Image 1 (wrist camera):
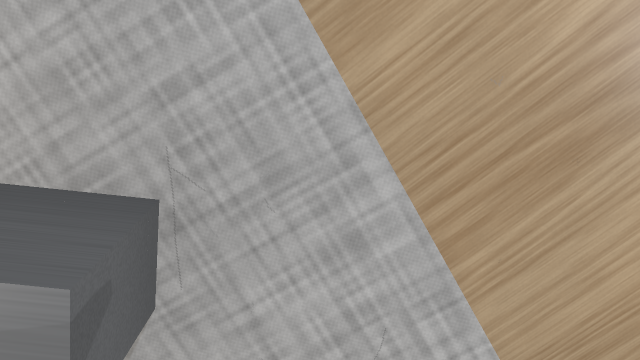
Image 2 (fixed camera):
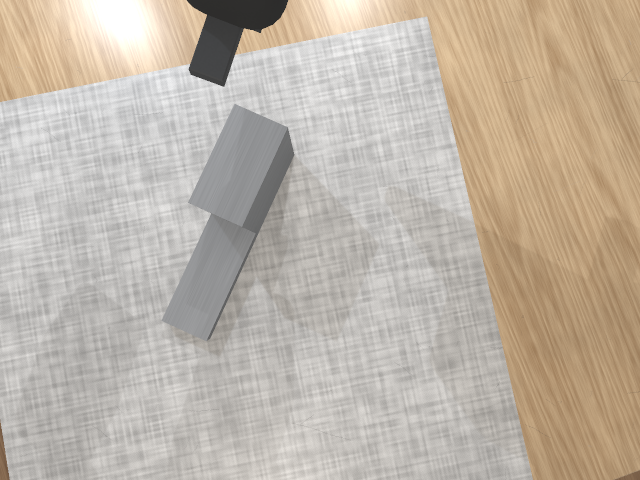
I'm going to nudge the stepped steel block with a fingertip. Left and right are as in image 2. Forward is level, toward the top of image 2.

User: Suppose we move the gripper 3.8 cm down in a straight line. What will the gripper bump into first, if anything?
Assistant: Nothing
